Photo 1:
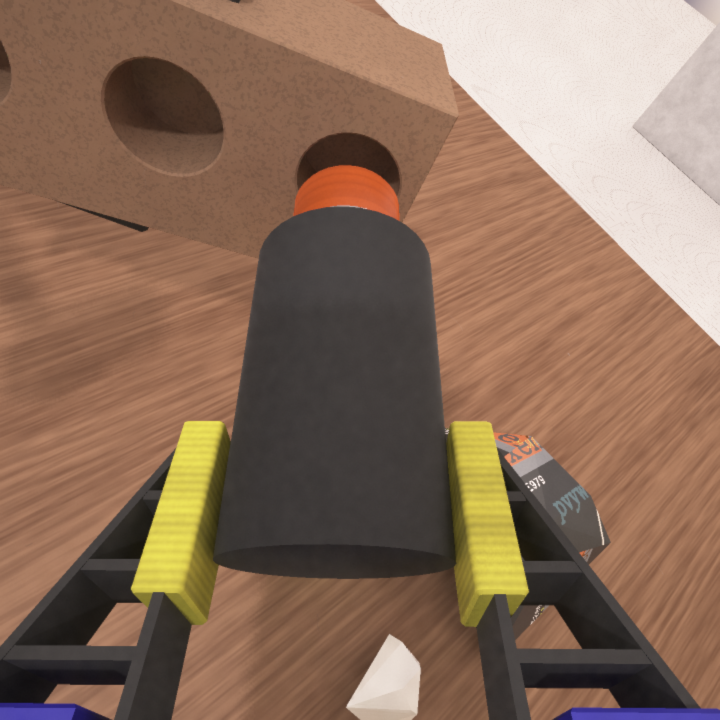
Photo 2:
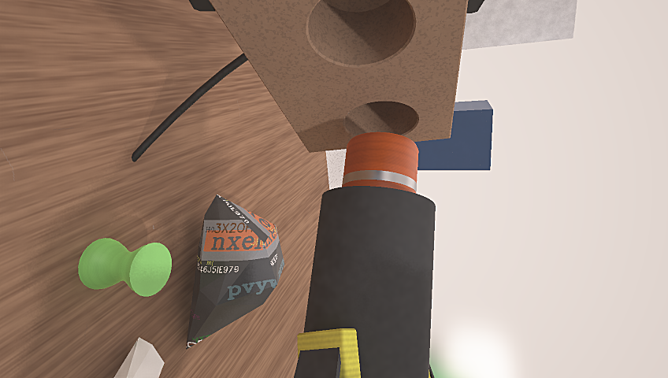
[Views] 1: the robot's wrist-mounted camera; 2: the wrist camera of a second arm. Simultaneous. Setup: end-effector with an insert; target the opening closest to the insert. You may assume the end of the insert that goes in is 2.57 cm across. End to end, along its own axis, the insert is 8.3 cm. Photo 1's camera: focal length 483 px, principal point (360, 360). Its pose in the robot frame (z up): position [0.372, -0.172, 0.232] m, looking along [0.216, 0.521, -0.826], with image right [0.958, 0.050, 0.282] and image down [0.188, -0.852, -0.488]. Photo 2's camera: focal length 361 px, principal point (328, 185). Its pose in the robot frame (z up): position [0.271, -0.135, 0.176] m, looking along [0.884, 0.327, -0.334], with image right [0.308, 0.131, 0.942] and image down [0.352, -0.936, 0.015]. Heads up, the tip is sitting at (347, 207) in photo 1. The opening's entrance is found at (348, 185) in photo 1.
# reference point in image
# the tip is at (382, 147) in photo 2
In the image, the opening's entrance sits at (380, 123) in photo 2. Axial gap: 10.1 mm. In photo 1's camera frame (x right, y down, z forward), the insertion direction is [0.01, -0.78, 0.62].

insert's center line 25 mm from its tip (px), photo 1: (344, 286)
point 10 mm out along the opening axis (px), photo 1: (347, 207)
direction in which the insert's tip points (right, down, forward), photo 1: [0.01, -0.86, 0.50]
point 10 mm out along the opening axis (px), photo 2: (381, 146)
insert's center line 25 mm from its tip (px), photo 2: (376, 214)
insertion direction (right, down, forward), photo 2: [0.01, -0.93, 0.37]
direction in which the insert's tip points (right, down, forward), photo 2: [0.12, -0.95, 0.29]
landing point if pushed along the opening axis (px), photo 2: (381, 122)
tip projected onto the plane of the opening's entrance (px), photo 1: (348, 184)

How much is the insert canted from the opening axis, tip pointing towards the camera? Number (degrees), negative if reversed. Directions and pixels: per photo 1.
8

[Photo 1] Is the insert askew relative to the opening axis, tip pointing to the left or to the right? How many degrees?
1° left

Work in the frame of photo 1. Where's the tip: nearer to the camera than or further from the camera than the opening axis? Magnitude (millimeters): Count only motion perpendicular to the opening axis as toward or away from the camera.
0.3 mm nearer

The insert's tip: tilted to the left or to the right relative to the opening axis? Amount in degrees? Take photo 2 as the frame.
7° right
